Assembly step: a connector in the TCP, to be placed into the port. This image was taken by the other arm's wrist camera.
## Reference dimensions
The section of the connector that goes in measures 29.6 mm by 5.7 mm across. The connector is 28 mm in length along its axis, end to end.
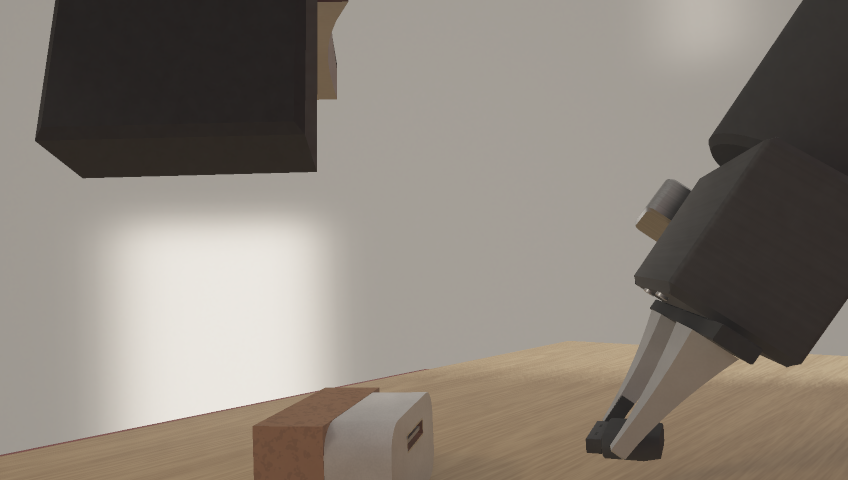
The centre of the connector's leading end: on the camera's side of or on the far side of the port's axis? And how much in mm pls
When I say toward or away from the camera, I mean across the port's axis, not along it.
0 mm
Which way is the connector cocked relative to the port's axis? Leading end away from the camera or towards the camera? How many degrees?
12 degrees away
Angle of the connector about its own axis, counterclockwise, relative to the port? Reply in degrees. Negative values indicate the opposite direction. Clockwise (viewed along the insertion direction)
0
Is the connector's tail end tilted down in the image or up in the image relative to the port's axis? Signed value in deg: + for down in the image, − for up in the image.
3
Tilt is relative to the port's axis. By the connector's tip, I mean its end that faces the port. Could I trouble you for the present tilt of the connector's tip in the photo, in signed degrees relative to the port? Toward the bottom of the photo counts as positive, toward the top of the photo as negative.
-3°
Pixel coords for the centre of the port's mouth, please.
[415, 434]
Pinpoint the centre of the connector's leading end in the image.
[591, 435]
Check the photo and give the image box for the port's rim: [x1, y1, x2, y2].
[407, 419, 422, 451]
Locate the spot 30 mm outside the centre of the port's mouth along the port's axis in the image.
[482, 435]
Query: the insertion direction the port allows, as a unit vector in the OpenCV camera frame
[-0.98, 0.05, 0.20]
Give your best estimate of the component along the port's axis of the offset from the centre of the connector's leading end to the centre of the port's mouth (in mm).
76
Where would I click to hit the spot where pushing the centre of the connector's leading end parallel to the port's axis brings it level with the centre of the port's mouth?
[415, 434]
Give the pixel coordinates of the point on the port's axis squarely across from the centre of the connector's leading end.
[591, 436]
